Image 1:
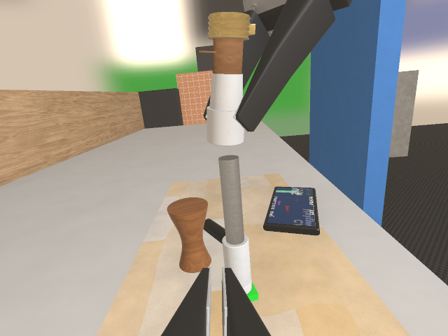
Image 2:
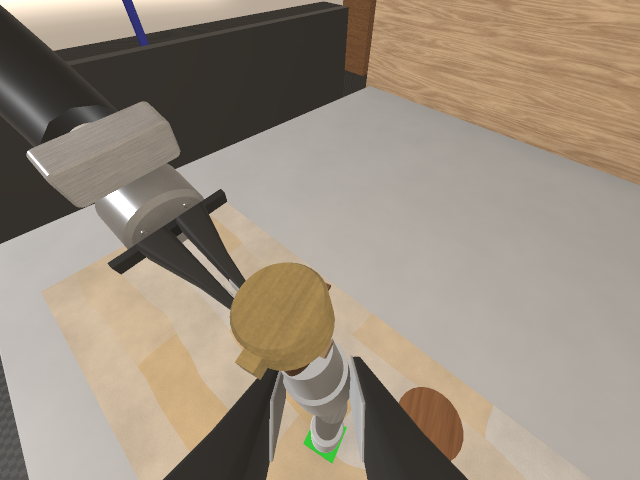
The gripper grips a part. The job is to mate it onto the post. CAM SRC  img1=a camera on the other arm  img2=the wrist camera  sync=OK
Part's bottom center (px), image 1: (225, 140)
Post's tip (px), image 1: (228, 157)
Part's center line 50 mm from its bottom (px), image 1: (227, 58)
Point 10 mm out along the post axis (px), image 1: (227, 143)
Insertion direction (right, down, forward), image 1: [0.09, 0.96, 0.28]
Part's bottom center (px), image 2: (323, 382)
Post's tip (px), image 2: (331, 404)
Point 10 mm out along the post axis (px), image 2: (332, 399)
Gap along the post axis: 13.9 mm
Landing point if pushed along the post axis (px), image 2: (322, 390)
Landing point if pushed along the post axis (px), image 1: (226, 160)

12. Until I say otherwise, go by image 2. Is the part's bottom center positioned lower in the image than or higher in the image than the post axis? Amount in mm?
Higher, 5.5 mm

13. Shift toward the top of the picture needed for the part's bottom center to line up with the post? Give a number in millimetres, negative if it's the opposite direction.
-5.5

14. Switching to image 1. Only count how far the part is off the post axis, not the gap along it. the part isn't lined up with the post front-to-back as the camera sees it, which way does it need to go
back, away from the camera

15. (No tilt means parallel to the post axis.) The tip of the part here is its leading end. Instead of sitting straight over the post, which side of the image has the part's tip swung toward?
Left

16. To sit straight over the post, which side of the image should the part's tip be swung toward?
Right

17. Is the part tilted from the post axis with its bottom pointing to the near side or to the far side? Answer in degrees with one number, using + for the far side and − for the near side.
7

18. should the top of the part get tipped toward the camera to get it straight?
no
